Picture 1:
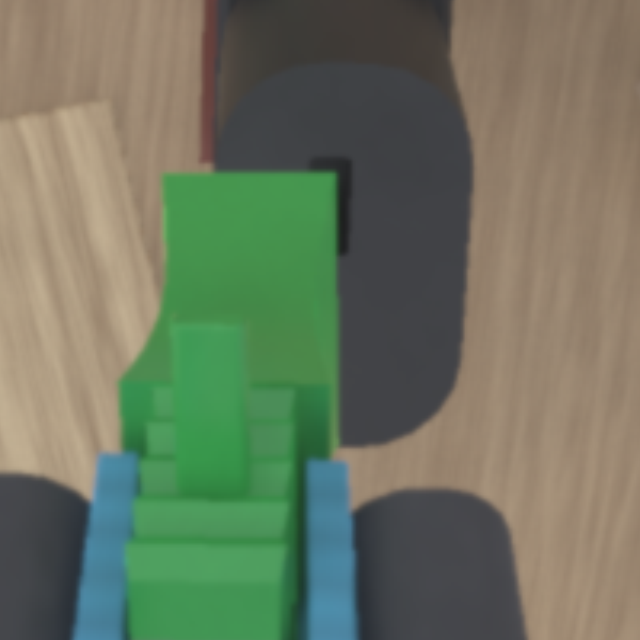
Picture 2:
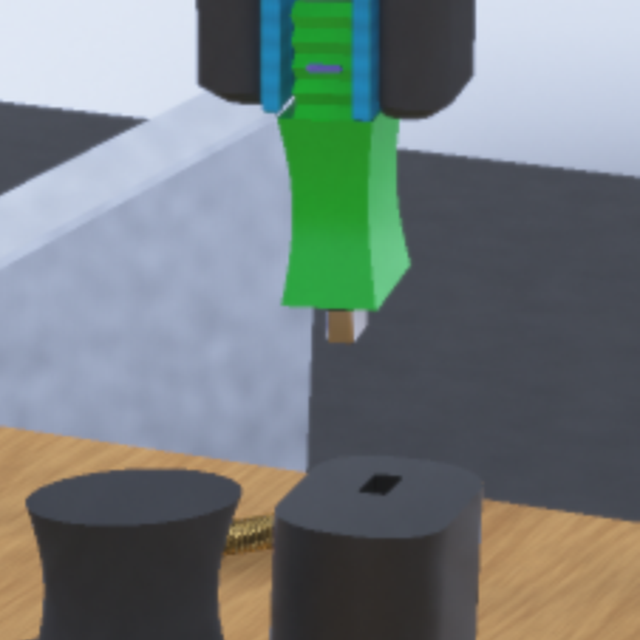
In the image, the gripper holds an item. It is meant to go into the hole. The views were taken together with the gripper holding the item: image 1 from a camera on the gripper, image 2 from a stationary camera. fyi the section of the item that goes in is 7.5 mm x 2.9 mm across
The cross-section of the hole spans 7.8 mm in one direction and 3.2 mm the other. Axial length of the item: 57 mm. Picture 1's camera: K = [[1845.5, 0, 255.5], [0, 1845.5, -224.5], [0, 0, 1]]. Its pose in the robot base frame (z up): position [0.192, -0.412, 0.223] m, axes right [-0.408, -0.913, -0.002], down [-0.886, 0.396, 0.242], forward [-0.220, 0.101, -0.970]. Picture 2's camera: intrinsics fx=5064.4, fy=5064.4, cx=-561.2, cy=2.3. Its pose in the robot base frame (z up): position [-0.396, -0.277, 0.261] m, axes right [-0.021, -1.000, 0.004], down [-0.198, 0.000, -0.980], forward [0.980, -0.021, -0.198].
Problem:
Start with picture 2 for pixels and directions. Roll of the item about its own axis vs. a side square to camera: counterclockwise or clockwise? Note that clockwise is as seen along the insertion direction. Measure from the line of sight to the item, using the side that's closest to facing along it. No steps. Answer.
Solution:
Clockwise
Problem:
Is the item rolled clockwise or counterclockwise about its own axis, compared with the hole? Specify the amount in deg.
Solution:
3° counterclockwise
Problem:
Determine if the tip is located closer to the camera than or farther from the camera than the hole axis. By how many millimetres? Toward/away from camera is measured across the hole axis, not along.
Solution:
5.0 mm farther
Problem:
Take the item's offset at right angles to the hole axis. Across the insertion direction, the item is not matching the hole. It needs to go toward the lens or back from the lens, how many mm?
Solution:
Toward the lens, 5.0 mm.
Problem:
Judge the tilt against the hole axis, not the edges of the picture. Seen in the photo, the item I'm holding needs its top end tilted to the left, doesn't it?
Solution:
No
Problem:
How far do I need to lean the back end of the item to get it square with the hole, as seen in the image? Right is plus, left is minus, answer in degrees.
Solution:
3°
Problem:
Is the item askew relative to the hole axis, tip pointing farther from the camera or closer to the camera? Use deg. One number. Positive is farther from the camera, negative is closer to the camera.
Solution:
2
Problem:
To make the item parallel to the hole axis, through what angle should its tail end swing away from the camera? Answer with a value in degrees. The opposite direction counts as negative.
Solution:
2
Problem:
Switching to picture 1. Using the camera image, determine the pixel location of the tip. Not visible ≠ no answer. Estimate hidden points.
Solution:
(256,262)
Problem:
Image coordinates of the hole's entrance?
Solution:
(329,206)
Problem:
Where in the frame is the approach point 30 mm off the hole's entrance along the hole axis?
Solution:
(348,455)
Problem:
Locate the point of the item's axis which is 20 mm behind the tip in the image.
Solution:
(236,462)
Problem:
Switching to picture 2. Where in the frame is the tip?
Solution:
(347,333)
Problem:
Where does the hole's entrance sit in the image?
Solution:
(380,484)
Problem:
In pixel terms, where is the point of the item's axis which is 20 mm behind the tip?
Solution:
(343,157)
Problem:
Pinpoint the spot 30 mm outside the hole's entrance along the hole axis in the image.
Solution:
(391,217)
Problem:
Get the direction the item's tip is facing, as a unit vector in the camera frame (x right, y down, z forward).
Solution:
[0.06, 0.98, 0.21]
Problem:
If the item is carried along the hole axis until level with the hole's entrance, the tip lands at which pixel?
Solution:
(341,469)
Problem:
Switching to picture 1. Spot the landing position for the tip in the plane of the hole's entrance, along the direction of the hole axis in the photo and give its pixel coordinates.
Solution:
(256,155)
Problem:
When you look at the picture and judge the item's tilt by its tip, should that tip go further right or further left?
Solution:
The tip should go further left.
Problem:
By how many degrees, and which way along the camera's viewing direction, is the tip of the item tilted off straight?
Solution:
2° toward the camera
